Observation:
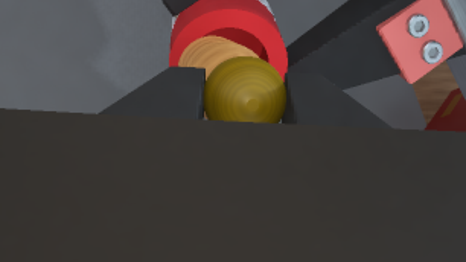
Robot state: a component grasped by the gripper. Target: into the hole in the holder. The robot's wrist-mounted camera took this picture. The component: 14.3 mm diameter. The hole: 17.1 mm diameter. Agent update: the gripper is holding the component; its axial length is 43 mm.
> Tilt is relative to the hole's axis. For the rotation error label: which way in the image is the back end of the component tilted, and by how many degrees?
Right, 8°
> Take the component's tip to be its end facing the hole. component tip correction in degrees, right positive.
8
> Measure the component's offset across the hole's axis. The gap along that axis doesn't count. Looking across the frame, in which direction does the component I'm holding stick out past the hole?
To the left.
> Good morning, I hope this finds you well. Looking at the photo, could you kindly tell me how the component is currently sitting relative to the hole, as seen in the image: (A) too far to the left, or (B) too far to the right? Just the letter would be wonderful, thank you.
A
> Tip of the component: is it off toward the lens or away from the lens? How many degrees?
Away from the lens, 16°
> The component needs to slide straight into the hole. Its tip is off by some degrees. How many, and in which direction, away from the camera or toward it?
16 degrees, away from the camera.
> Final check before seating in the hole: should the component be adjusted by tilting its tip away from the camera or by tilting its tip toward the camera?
It should be adjusted by tilting its tip 16° toward the camera.
